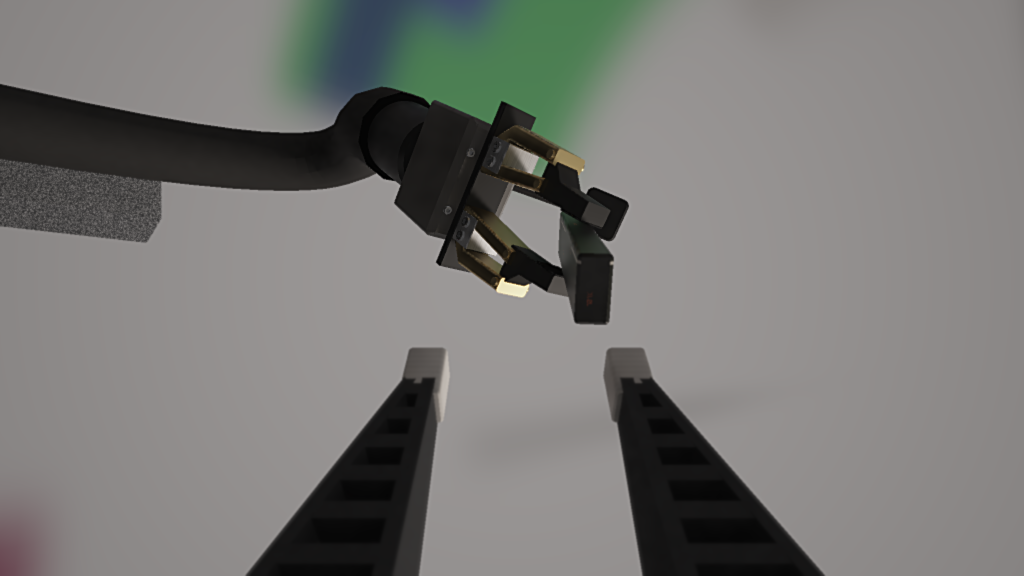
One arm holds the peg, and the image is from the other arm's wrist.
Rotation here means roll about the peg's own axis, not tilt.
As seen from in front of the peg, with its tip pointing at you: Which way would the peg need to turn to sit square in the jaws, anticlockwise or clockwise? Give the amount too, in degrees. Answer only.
Clockwise, 22°

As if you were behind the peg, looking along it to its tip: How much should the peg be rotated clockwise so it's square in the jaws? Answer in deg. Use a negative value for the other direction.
-22

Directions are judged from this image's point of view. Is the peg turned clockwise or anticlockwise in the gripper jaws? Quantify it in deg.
Anticlockwise, 22°
